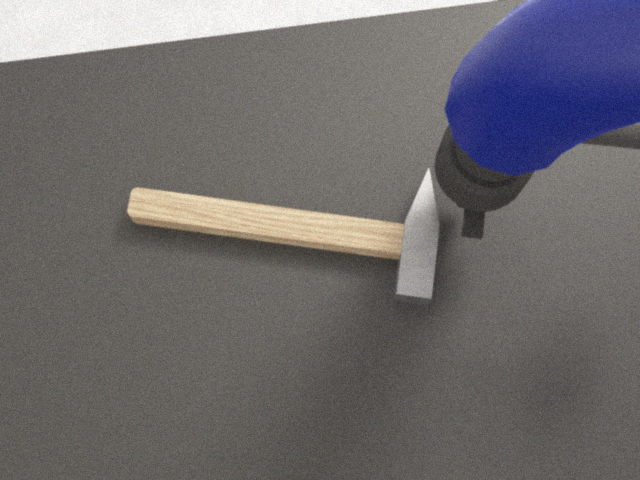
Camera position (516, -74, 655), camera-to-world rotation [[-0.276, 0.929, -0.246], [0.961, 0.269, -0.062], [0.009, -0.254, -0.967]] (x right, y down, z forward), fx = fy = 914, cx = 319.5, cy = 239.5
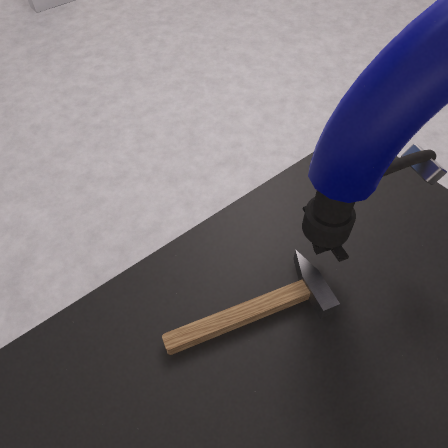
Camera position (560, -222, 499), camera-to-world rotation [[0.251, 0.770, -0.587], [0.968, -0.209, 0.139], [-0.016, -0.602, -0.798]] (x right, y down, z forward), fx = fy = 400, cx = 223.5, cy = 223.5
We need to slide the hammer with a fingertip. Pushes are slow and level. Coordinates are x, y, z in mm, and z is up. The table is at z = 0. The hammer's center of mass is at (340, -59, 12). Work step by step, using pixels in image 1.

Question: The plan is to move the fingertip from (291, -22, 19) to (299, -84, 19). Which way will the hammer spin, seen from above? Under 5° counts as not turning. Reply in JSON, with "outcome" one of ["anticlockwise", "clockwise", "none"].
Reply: Center of mass: (399, 244)
Path: (466, 193) to (380, 181)
Looking along the push, its line passes 44 mm right of the center of mass.
Pushing on the right turns it counterclockwise.
Answer: {"outcome": "anticlockwise"}
